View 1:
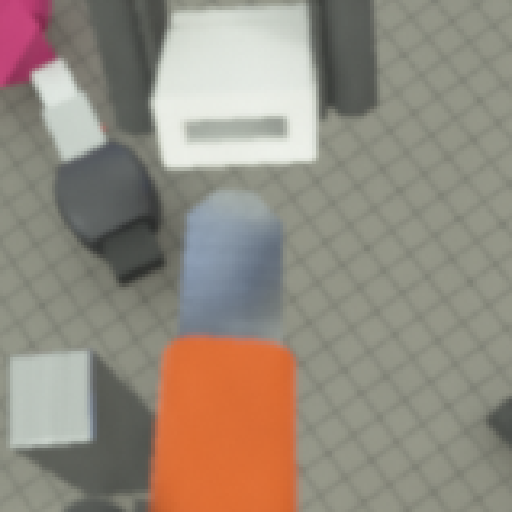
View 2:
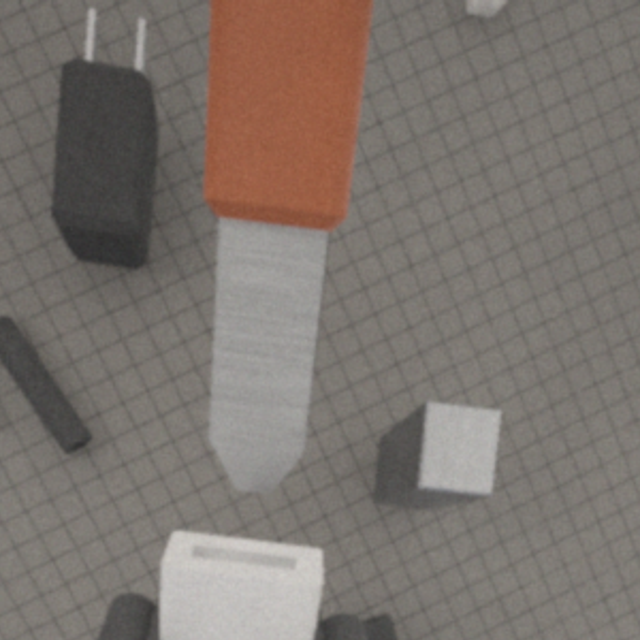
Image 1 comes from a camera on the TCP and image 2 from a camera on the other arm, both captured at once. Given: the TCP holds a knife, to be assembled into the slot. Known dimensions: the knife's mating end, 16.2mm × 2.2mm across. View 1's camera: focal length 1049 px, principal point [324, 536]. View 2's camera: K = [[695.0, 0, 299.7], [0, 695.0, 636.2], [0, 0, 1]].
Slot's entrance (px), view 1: [235, 130]
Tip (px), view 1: [236, 193]
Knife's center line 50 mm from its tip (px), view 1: [227, 411]
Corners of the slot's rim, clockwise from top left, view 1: [181, 120], [286, 115], [289, 139], [185, 144]
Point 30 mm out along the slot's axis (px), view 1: [225, 231]
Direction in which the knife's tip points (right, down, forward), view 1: [-0.02, -0.83, 0.56]
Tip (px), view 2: [253, 490]
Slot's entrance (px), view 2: [245, 557]
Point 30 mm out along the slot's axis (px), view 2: [262, 382]
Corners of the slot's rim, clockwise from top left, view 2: [194, 544], [298, 557], [297, 570], [190, 556]
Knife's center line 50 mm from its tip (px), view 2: [281, 142]
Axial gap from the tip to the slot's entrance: 9.8 mm
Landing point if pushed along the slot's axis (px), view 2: [248, 540]
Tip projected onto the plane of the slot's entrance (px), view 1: [239, 162]
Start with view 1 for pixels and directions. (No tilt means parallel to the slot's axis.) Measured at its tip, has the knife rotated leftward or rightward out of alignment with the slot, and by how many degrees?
Leftward, 2°
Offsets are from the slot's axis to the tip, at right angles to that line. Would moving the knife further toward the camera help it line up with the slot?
Yes
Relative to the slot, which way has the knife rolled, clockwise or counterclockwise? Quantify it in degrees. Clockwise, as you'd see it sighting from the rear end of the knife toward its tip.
Clockwise, 10 degrees
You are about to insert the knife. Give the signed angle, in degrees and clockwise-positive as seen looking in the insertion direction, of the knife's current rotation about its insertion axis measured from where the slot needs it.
+10°
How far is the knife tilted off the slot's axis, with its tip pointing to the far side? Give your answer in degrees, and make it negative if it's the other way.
-5
